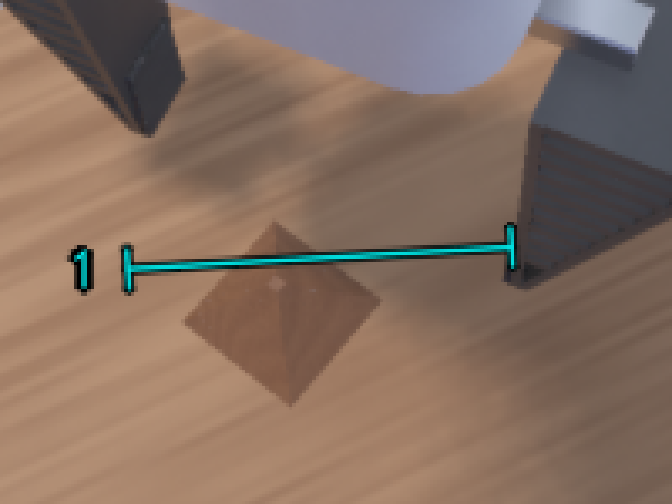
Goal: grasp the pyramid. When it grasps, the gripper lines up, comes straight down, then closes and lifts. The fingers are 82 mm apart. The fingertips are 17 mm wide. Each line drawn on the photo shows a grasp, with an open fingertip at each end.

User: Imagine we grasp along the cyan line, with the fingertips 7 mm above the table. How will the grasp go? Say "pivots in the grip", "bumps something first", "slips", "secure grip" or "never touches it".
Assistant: slips
